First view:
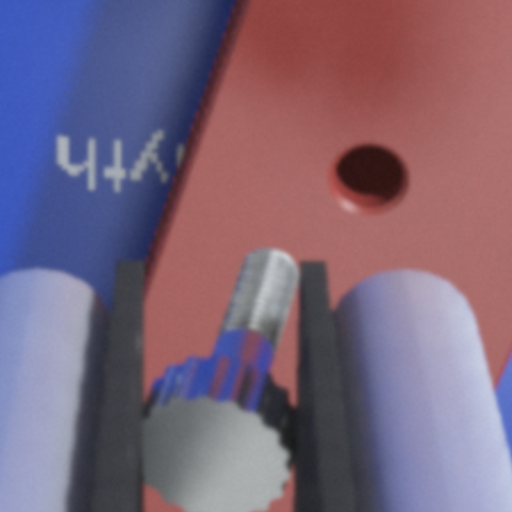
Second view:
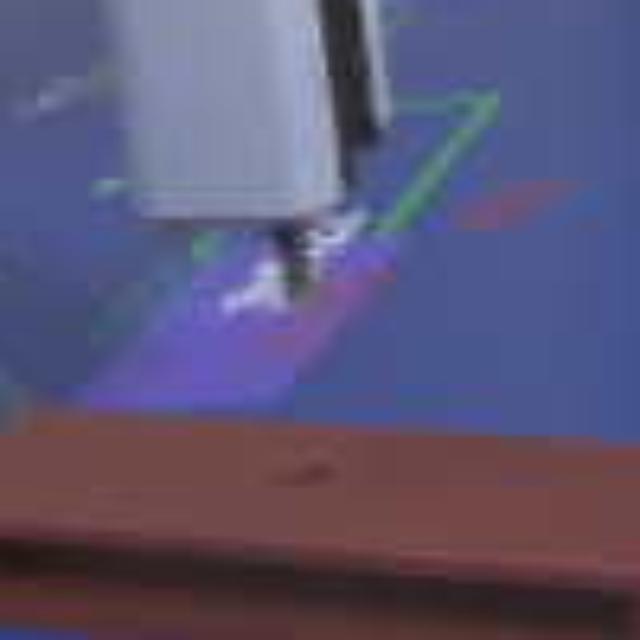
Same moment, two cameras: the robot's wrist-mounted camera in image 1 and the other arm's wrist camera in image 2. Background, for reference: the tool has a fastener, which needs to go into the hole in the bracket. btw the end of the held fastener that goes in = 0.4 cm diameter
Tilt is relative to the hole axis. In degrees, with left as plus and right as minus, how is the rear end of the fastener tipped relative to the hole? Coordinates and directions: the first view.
+6.7°

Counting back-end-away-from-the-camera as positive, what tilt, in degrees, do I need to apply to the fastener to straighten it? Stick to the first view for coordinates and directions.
-6.3 degrees

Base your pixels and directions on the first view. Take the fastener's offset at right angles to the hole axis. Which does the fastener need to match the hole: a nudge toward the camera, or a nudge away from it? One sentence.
It needs a nudge away from the camera.

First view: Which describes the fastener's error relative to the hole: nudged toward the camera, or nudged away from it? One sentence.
It's nudged toward the camera.

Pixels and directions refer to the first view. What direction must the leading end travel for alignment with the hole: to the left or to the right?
right
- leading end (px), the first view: [270, 270]
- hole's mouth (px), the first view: [368, 179]
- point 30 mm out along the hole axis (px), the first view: [358, 415]
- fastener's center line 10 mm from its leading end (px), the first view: [240, 365]
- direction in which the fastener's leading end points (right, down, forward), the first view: [0.16, -0.51, 0.84]
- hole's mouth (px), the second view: [302, 473]
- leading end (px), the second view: [303, 303]
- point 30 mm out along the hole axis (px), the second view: [250, 194]
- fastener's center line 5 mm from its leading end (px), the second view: [292, 256]
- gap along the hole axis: 16.0 mm
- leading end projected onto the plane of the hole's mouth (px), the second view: [330, 449]
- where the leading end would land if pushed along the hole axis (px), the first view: [284, 158]
